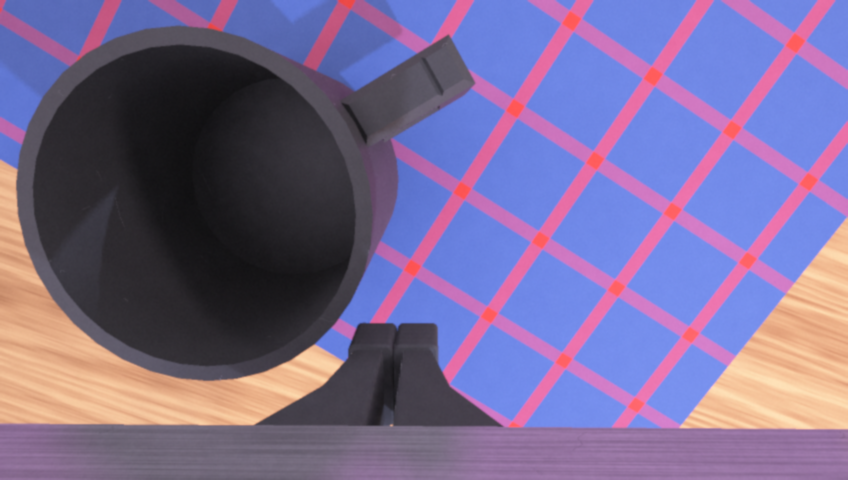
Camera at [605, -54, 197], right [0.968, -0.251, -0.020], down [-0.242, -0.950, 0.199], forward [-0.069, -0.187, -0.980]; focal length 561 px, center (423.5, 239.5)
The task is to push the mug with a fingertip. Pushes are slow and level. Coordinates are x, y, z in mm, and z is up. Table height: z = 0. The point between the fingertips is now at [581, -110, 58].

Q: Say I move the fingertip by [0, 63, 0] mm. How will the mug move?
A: It slides, and turns counterclockwise by about 40° (seen from above).

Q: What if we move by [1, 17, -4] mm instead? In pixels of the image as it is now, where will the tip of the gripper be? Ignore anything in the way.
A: [386, 293]

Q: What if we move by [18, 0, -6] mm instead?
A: [461, 336]

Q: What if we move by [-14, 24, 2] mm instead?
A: [319, 289]
